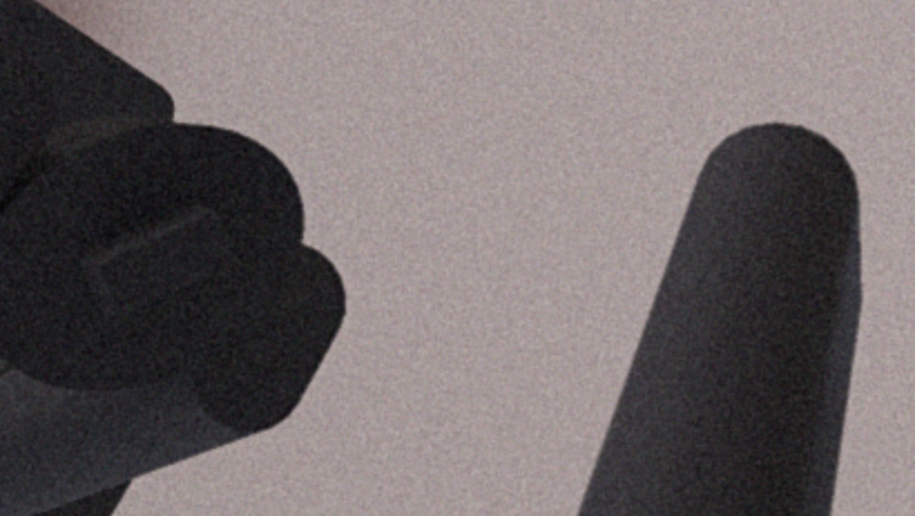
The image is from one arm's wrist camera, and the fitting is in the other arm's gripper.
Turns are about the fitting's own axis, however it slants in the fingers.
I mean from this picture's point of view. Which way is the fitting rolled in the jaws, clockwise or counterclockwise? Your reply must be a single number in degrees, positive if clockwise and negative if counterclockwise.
32
